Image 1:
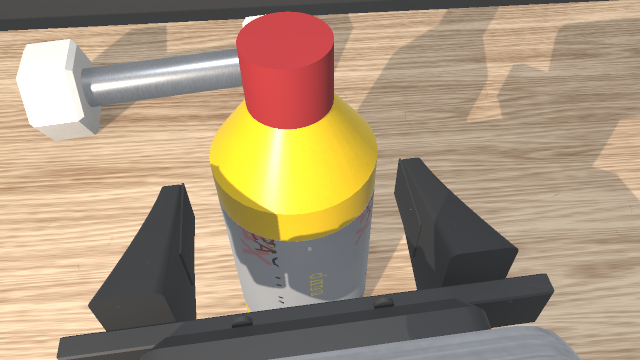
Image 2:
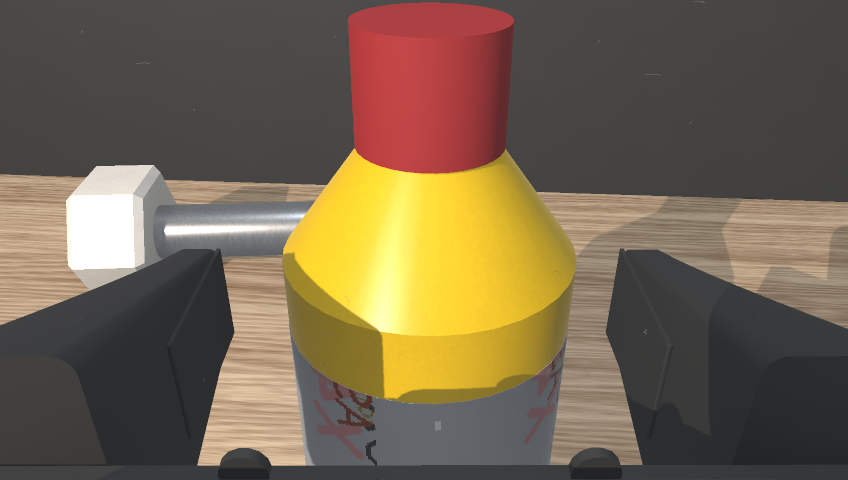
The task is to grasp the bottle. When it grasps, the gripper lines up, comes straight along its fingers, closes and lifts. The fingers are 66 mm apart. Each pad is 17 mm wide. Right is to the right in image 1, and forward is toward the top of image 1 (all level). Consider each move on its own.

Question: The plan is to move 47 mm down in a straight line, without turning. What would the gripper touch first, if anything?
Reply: Nothing

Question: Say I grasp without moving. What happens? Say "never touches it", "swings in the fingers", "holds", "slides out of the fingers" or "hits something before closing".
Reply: slides out of the fingers
